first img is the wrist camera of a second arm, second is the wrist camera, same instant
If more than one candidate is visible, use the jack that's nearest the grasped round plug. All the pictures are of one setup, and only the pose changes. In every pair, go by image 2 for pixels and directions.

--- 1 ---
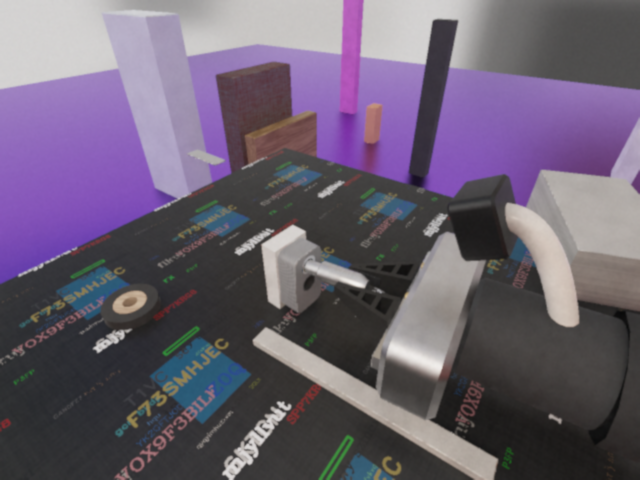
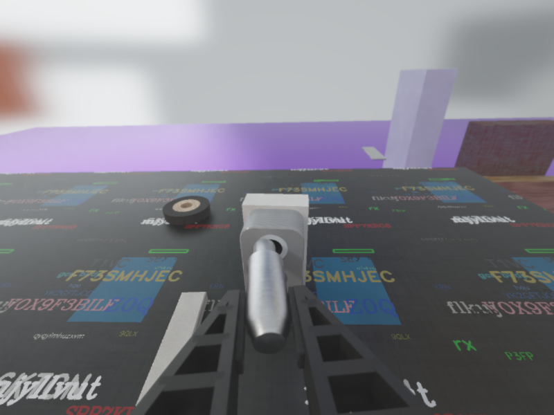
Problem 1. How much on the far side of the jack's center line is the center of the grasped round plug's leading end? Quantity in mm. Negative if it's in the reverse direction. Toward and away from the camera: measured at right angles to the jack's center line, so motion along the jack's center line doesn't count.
-1.5

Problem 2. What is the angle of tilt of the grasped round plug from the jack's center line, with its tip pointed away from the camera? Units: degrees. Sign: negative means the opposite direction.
2.9
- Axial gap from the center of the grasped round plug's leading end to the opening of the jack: 1.3 mm

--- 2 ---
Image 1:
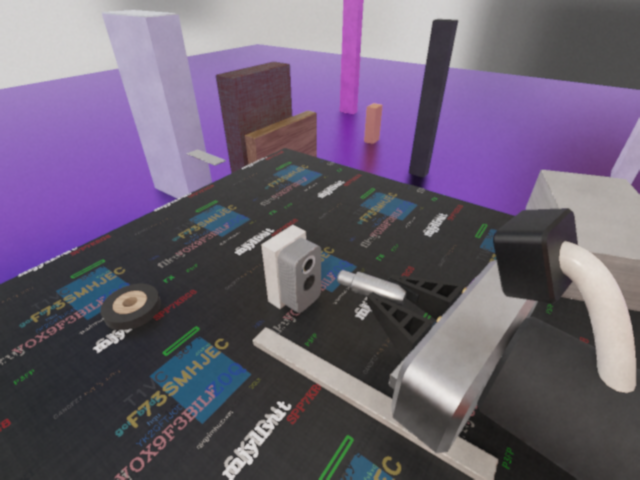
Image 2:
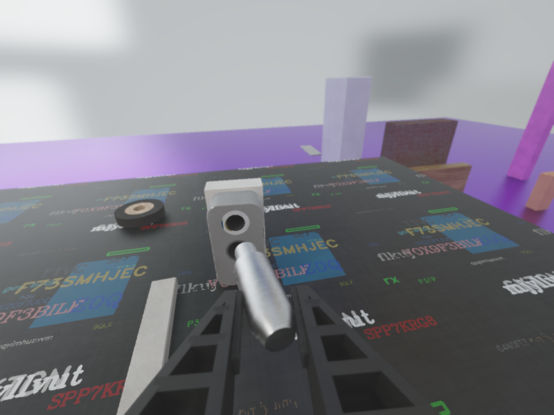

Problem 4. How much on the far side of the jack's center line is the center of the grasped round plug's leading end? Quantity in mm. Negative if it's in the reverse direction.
-0.6

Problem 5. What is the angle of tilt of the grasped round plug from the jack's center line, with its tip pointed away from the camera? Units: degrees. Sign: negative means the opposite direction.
1.6
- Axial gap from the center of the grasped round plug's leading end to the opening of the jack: 27.9 mm

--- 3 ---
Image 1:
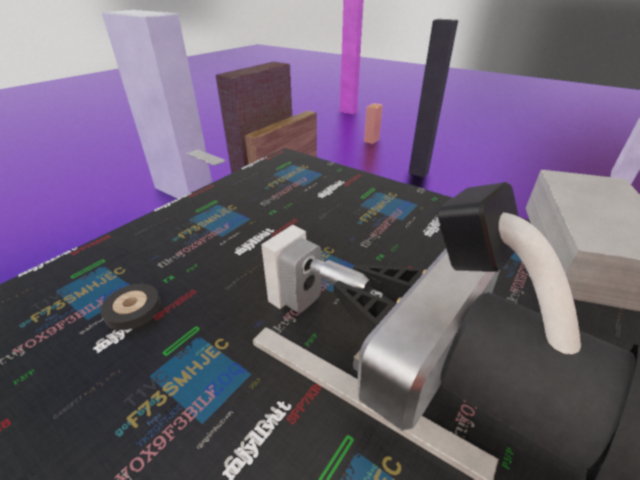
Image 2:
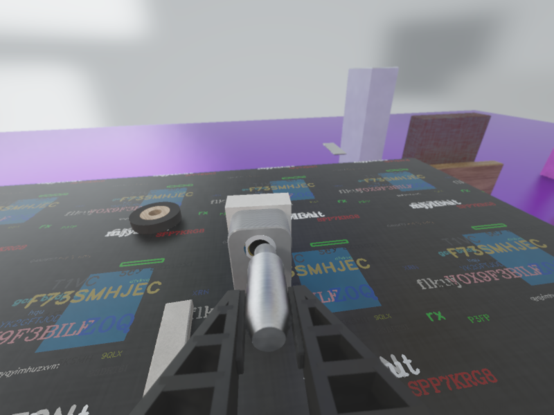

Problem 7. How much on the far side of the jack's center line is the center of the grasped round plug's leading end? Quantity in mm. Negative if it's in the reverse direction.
-0.2

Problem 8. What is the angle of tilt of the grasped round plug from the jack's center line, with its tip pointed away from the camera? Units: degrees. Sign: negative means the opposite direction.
7.0
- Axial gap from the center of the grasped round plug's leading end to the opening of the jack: 2.9 mm

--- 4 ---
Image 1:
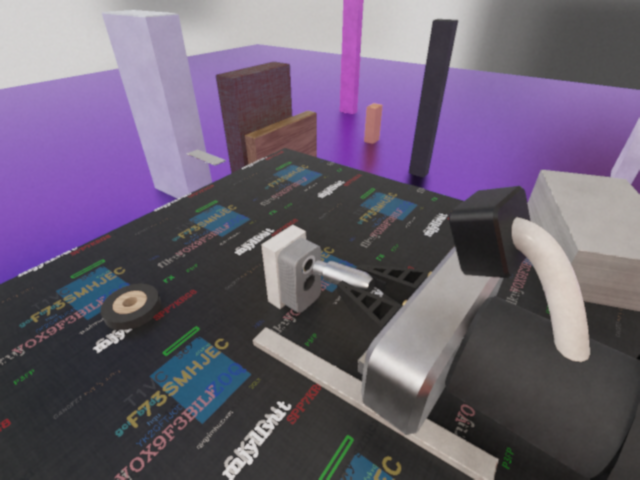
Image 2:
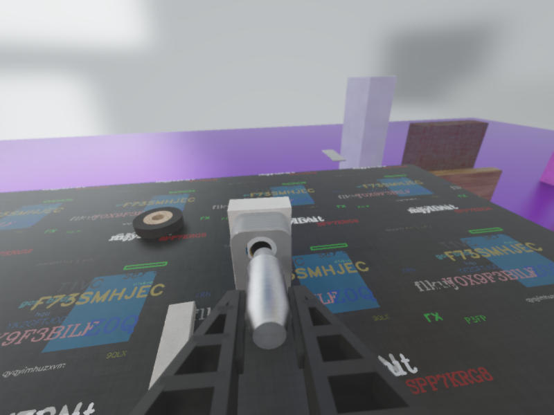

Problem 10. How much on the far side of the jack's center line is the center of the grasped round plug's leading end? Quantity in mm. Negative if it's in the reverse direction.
-1.0

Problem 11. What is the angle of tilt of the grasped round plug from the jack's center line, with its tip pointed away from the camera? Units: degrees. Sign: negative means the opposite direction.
9.9
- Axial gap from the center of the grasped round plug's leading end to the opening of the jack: 6.7 mm

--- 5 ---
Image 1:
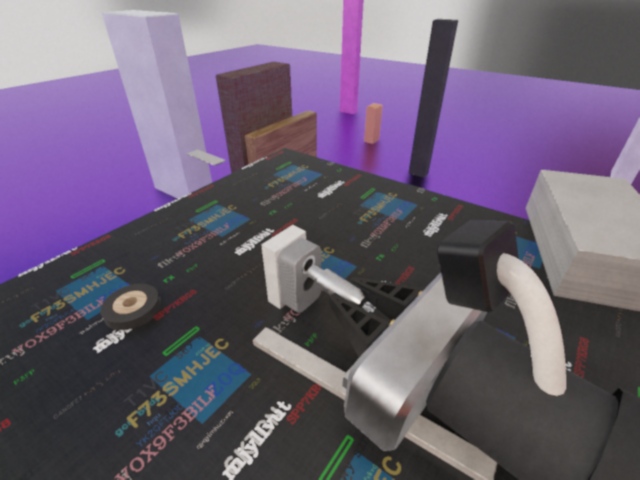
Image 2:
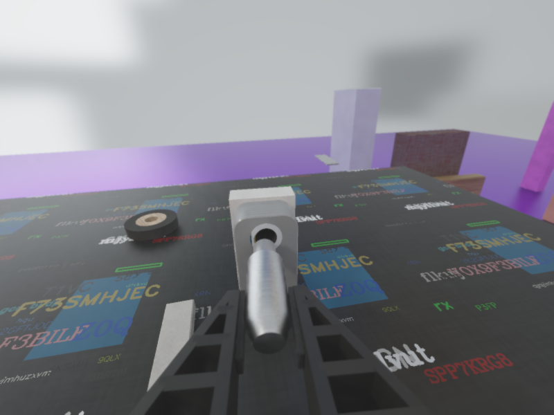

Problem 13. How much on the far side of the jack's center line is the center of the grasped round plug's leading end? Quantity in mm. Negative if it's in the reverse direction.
2.6

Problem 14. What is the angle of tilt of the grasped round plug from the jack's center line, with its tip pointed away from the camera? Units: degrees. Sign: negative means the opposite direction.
-2.6
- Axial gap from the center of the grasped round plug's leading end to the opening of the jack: 3.2 mm
